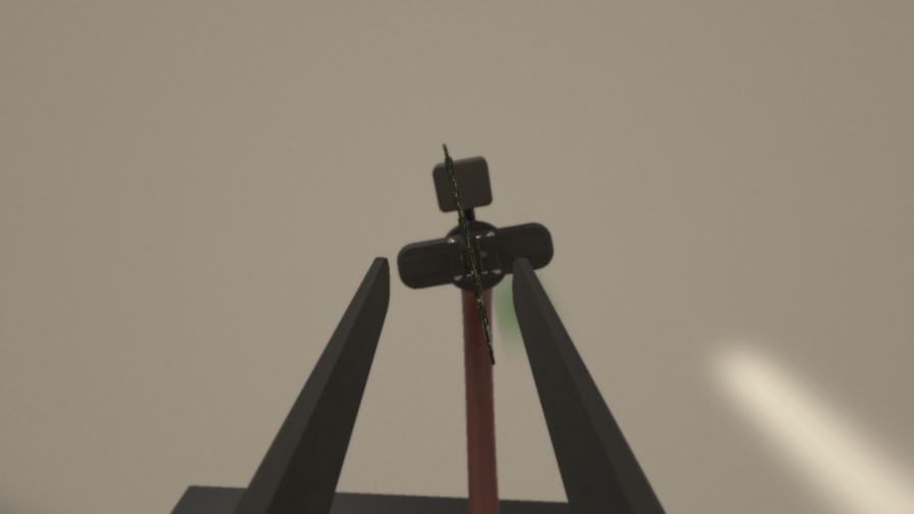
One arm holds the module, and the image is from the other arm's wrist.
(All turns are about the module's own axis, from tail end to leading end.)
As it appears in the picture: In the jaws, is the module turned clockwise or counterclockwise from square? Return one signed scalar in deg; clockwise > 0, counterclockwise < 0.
-3
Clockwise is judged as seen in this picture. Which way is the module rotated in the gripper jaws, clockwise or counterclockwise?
Counterclockwise
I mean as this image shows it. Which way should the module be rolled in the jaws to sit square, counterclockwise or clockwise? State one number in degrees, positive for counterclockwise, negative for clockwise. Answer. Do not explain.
-3
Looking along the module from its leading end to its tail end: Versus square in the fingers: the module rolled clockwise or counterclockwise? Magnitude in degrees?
3° counterclockwise
